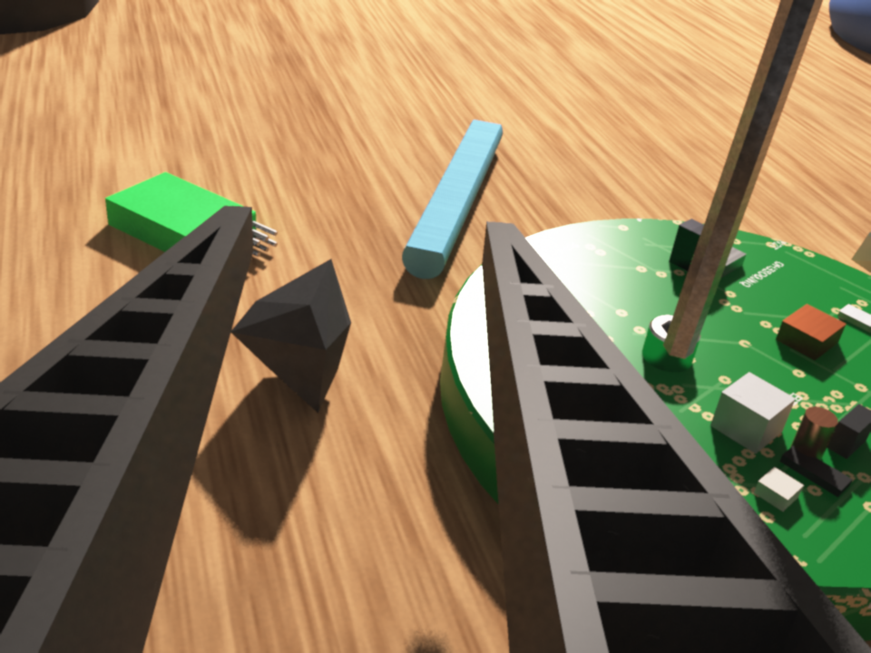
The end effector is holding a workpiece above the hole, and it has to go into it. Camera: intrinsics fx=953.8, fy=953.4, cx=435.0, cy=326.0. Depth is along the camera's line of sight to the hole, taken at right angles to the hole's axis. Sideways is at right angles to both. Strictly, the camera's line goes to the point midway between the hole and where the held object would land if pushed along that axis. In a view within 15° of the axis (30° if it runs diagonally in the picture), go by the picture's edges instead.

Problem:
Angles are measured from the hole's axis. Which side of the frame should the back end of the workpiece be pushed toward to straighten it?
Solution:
Left

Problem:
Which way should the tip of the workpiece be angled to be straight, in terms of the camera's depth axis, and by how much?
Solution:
Toward the camera, 3°

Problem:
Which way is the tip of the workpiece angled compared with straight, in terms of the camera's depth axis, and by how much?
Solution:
Away from the camera, 3°

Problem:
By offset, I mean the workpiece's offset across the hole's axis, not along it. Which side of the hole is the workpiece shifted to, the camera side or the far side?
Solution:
The camera side, 28 mm.
